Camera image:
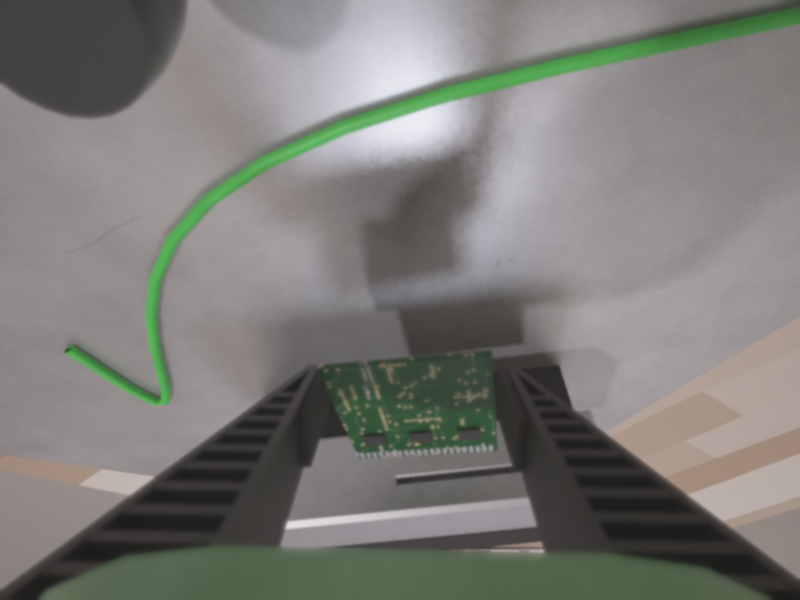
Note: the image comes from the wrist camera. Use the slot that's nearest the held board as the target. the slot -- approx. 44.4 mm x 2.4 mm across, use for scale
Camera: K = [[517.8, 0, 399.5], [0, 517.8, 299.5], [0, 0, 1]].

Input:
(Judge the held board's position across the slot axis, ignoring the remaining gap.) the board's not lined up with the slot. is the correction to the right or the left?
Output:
to the right
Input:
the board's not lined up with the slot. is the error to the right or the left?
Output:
to the left
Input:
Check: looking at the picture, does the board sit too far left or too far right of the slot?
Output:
Too far left
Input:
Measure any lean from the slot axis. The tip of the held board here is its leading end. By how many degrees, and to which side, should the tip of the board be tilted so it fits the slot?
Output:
3° to the left
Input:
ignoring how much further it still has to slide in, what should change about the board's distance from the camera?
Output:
make it closer
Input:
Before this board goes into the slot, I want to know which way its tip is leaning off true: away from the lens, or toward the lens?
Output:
Toward the lens
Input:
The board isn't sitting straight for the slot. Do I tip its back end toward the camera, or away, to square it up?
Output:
Toward
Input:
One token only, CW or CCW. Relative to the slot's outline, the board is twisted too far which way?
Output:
CW
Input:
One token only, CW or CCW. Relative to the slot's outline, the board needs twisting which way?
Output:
CCW
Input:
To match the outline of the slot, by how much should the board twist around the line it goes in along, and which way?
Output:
Anticlockwise, 4°.
